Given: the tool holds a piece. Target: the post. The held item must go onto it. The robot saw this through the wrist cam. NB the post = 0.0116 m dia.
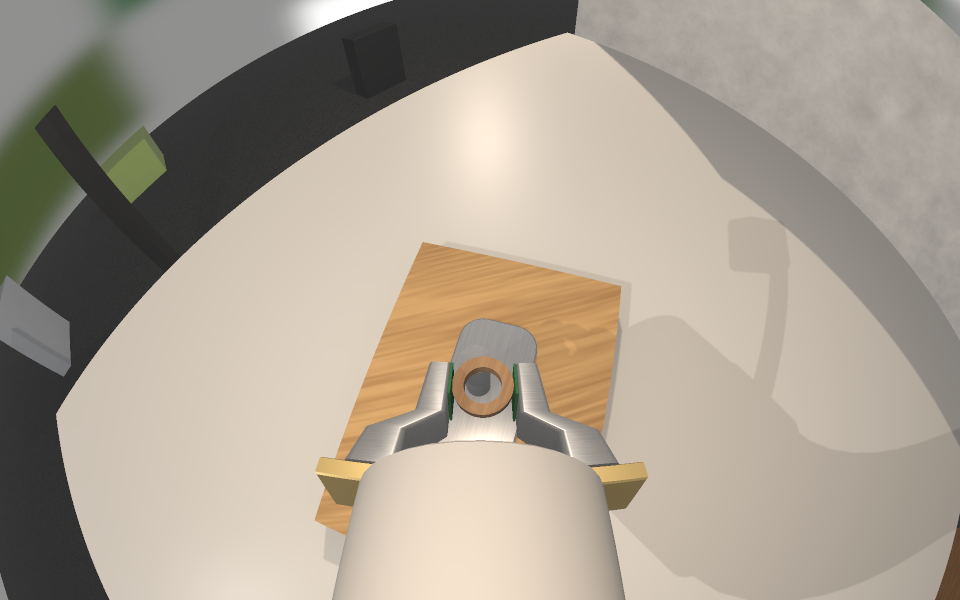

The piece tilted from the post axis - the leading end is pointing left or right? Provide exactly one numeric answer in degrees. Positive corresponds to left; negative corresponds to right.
-1.0
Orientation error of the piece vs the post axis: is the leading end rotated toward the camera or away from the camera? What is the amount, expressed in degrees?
Toward, 3.0°
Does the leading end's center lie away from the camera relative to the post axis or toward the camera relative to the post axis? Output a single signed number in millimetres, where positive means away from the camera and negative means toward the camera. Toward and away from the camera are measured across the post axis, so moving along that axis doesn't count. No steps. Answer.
-12
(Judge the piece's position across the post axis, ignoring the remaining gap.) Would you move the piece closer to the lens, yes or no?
No
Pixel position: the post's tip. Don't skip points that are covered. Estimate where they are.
(475, 358)
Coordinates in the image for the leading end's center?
(483, 389)
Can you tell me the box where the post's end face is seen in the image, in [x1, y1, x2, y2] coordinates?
[460, 344, 490, 373]
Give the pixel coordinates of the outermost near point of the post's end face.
(476, 373)
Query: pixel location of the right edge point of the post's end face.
(490, 357)
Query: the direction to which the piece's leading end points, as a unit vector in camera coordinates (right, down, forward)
[0.05, 0.52, 0.85]
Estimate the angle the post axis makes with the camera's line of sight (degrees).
19.2°
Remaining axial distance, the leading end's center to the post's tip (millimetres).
1 mm
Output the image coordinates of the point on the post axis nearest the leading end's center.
(475, 357)
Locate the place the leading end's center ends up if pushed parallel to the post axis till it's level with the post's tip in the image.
(483, 389)
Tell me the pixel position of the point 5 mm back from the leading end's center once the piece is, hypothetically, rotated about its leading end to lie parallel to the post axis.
(483, 385)
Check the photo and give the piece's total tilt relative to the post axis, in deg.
3.2°
